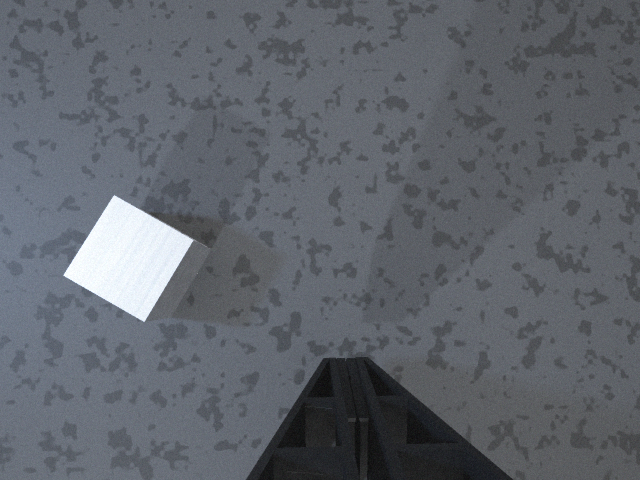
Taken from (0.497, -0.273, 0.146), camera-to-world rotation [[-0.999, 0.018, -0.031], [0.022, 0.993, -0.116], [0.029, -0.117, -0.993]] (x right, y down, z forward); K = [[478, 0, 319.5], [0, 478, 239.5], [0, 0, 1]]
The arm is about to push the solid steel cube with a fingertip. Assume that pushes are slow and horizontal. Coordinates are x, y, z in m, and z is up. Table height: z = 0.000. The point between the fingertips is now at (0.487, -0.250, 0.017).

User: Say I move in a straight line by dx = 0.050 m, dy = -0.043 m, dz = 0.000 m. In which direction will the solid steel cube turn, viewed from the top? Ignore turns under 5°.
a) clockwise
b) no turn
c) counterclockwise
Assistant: c
